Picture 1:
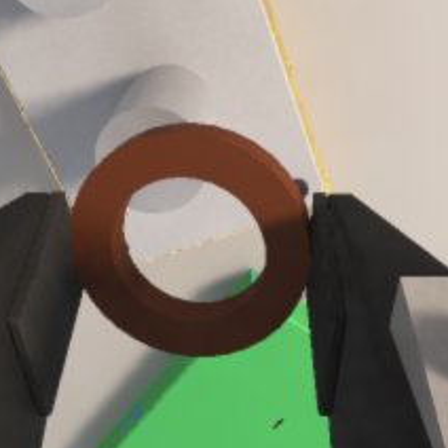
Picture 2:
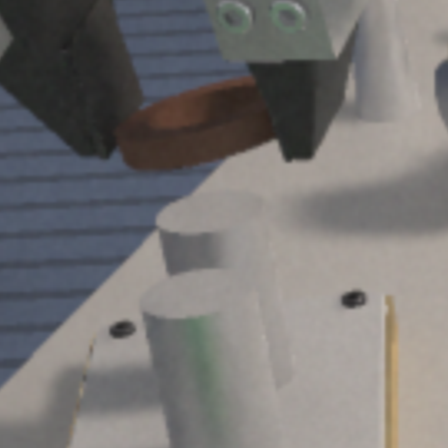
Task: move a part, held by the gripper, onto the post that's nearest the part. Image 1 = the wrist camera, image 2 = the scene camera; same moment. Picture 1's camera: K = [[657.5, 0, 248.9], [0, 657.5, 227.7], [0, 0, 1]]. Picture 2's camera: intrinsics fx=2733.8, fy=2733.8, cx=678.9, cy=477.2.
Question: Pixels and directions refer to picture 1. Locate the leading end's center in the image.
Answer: (196, 236)
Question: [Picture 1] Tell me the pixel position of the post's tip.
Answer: (151, 162)
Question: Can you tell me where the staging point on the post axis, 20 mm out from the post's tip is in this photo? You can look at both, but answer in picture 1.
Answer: (133, 212)
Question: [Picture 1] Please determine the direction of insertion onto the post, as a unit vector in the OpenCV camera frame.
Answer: [-0.01, -0.43, 0.90]
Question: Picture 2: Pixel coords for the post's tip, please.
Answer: (197, 292)
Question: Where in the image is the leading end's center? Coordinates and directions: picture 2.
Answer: (217, 137)
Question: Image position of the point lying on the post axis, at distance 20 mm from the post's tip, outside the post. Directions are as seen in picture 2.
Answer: (173, 176)
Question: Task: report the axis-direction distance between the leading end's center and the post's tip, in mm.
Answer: 26.7
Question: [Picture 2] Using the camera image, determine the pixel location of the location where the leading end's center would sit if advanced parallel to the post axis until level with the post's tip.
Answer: (248, 294)
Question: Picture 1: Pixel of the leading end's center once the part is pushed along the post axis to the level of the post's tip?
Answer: (206, 163)
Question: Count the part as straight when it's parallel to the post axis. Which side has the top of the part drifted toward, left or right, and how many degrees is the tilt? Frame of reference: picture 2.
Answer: Left, 6°
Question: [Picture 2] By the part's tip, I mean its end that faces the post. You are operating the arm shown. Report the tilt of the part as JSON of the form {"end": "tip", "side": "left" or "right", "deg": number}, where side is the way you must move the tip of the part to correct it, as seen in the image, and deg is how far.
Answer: {"end": "tip", "side": "left", "deg": 6}
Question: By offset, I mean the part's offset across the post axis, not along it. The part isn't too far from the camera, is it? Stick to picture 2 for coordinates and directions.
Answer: No, it isn't.
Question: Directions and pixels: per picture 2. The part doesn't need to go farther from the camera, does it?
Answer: Yes, it does.
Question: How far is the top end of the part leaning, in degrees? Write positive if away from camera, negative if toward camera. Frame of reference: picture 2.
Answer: +7°
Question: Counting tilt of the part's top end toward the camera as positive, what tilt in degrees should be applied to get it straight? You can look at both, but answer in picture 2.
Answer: 7°
